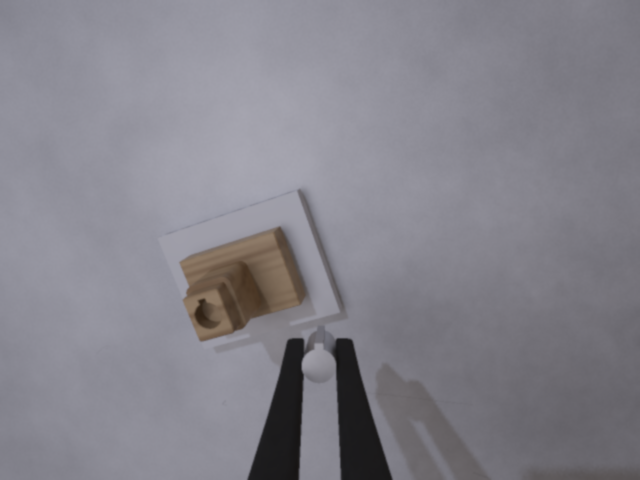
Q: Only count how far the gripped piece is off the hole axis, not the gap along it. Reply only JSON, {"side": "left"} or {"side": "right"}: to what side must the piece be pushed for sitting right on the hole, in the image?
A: {"side": "left"}
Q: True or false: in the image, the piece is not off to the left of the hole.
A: True
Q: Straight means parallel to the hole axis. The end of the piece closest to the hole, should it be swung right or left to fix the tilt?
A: It should be swung right.
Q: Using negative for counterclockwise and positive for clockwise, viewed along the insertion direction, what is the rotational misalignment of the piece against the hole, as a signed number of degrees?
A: +18°
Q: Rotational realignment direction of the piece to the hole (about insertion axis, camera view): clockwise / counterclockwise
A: counterclockwise
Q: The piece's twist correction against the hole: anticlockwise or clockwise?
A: The twist correction is anticlockwise.
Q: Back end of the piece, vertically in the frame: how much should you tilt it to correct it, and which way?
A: 13°, down
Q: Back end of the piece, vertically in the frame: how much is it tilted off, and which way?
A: 13°, up
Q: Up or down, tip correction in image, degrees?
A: Up 13°
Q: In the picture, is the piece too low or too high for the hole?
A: It's too low in the picture.
